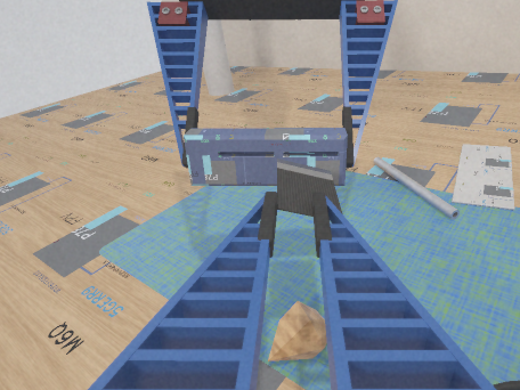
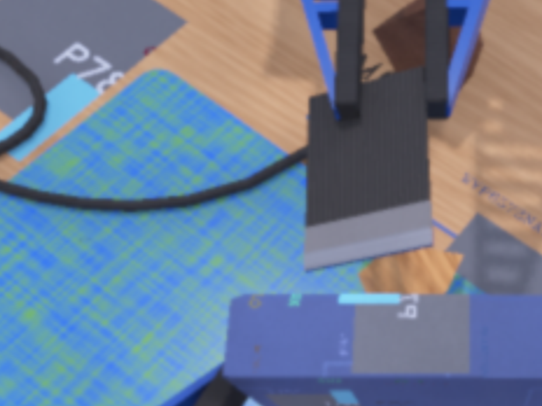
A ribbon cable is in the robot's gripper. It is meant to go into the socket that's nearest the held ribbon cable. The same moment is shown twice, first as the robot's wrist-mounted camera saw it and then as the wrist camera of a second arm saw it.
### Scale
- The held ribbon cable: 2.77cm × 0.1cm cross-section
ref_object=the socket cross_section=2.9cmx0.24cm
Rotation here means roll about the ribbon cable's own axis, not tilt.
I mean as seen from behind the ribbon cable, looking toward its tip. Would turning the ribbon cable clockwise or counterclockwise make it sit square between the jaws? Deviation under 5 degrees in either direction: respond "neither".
Counterclockwise
